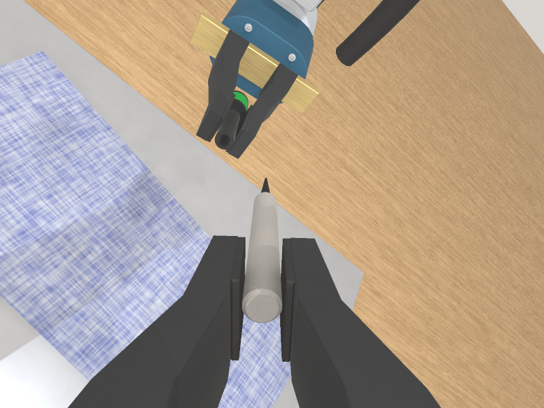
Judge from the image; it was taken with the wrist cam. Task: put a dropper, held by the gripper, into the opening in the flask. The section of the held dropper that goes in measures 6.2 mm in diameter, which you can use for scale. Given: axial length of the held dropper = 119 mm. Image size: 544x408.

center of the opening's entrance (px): [224, 140]
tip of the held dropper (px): [265, 178]
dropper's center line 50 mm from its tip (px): [264, 210]
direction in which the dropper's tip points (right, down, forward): [0.00, -0.33, 0.94]
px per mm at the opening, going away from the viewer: 1.8
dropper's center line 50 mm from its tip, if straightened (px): [263, 231]
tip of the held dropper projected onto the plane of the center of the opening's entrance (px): [265, 177]
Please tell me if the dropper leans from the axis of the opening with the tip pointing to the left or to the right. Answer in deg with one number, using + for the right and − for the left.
1
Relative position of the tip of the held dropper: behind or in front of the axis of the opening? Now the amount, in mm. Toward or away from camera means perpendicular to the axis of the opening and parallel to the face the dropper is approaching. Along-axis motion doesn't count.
behind, 17.9 mm
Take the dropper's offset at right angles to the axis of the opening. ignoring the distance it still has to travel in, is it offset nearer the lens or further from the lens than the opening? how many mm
further from the lens, 17.9 mm
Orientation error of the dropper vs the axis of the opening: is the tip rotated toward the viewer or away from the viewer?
away
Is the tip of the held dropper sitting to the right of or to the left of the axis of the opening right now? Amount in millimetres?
right, 25.7 mm
